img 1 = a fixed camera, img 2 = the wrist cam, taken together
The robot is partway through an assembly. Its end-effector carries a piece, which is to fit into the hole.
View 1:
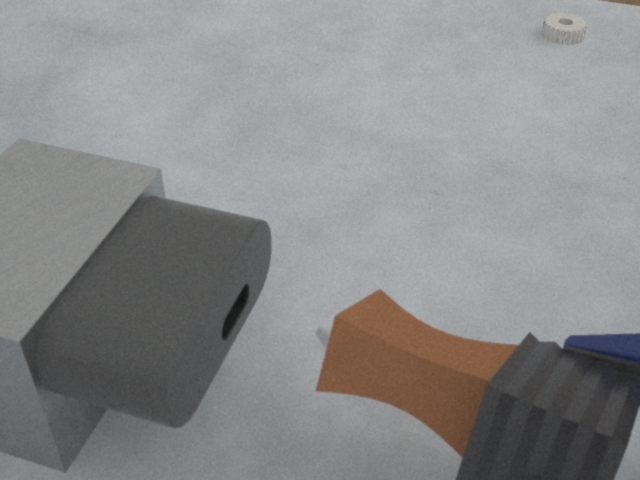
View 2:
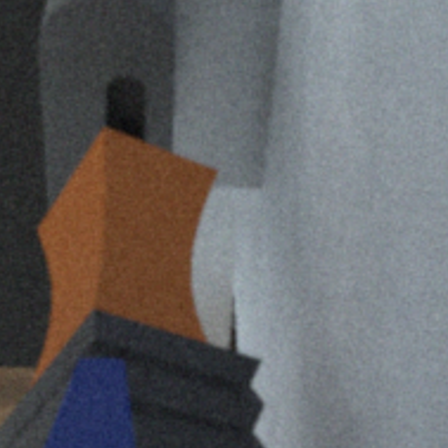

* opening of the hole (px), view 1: (236, 311)
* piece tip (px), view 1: (324, 326)
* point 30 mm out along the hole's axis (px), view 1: (342, 338)
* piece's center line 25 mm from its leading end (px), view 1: (409, 363)
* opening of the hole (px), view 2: (125, 117)
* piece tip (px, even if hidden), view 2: (126, 170)
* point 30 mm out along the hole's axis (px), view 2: (118, 205)
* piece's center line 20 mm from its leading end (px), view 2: (121, 256)
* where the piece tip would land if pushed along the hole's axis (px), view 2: (131, 103)
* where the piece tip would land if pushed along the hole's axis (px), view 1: (241, 306)
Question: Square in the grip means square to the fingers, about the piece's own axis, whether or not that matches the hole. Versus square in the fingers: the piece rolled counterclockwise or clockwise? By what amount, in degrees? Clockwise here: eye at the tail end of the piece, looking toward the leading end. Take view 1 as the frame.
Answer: 26° clockwise
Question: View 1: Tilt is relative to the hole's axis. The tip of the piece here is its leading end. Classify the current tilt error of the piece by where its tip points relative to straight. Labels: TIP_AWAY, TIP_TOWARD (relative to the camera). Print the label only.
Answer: TIP_AWAY
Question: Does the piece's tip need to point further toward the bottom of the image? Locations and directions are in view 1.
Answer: Yes
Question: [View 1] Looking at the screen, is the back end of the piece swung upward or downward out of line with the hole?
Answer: downward
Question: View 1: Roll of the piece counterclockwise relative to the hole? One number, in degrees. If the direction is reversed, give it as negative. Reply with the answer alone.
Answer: -26
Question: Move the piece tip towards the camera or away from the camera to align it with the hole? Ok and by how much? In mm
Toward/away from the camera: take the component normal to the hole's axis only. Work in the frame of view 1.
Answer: 3.1 mm towards
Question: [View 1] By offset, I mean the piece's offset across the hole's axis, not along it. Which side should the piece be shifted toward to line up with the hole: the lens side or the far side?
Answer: the lens side
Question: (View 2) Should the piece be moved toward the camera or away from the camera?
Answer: away from the camera
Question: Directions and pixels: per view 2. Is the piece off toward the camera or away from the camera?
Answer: toward the camera
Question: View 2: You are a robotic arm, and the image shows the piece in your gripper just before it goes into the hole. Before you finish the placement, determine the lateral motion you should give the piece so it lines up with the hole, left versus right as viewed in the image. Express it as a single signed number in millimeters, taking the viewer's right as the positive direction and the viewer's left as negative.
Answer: -0.9 mm
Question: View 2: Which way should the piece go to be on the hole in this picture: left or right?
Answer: left
